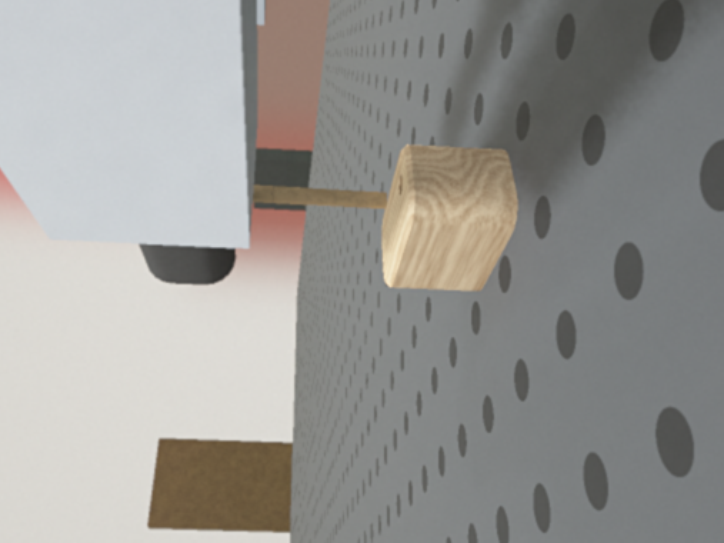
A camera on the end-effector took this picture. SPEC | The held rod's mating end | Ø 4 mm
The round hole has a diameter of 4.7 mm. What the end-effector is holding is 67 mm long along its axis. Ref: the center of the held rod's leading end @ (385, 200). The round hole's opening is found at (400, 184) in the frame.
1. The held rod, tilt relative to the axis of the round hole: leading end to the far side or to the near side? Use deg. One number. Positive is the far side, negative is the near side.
0
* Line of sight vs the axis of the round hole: 80°
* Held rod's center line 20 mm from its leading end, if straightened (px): (301, 196)
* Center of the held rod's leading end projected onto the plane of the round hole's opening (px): (399, 201)
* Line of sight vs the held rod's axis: 81°
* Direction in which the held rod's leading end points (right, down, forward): [1.00, 0.05, 0.05]
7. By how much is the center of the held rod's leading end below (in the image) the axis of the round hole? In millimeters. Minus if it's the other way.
3.9
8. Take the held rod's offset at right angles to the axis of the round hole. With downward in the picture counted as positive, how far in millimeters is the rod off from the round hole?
+3.9 mm
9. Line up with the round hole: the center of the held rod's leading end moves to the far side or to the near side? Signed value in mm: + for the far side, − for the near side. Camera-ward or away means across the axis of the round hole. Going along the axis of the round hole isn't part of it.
-0.3
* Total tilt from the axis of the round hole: 1°
